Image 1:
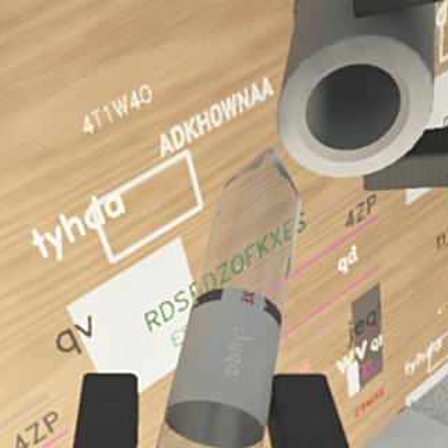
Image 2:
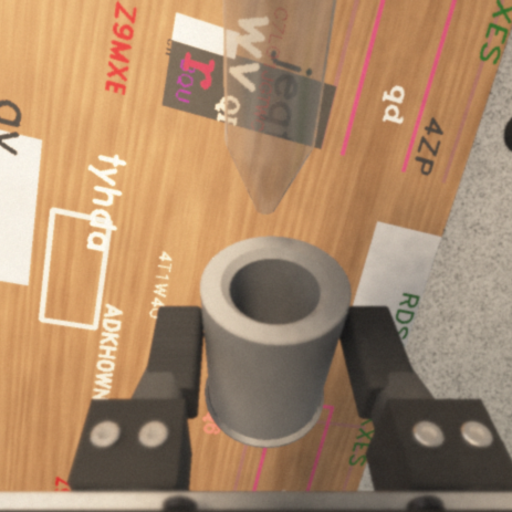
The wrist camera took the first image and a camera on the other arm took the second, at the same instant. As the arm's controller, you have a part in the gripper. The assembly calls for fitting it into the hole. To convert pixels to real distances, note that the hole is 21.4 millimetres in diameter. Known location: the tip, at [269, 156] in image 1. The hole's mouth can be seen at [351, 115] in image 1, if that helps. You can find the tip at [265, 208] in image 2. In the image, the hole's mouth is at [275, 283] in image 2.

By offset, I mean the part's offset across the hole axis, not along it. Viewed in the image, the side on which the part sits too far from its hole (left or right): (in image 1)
Left

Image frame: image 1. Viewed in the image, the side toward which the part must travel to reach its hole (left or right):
Right

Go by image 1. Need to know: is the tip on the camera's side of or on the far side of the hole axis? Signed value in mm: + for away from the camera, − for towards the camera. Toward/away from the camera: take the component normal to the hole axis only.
6.8

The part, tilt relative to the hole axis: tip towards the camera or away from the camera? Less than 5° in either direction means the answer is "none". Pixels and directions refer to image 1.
none
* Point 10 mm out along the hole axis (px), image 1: [347, 143]
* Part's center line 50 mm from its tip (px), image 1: [235, 317]
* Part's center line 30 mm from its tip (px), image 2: [274, 74]
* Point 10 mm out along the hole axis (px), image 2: [278, 250]
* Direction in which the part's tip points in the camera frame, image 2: [0.00, 0.62, 0.78]
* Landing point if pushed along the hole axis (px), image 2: [263, 231]
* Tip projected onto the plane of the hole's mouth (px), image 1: [272, 137]
